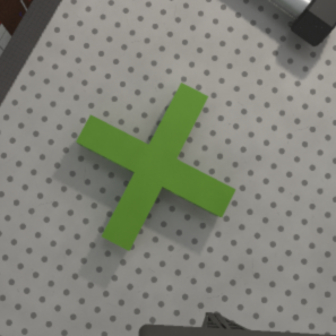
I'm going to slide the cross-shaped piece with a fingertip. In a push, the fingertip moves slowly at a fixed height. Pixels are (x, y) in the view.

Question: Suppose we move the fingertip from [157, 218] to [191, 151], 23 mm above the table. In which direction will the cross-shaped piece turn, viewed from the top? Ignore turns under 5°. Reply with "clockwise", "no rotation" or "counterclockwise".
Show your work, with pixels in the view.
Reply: In the view, it goes mostly up.
The center of mass is at [154, 166].
The push's line passes right of the center of mass.
Pushing up, right of the center of mass, turns it counterclockwise.
Answer: counterclockwise
